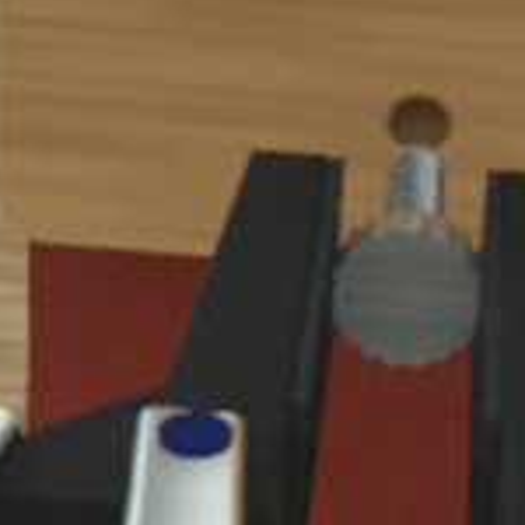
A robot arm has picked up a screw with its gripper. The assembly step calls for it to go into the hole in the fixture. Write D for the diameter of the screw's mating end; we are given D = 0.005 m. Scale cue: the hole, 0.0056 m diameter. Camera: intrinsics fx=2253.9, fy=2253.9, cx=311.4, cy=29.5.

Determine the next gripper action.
It's lined up and straight, so guide it straight in.
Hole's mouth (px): x=419, y=128
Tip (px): x=417, y=170
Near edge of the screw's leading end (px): x=419, y=145
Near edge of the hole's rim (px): x=421, y=100
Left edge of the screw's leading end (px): x=389, y=168
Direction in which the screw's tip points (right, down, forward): [0.08, -0.36, 0.93]
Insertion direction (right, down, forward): [0.08, -0.36, 0.93]
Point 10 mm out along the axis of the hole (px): x=415, y=174
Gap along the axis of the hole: 9.5 mm
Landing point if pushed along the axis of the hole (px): x=420, y=126
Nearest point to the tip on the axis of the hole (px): x=415, y=172
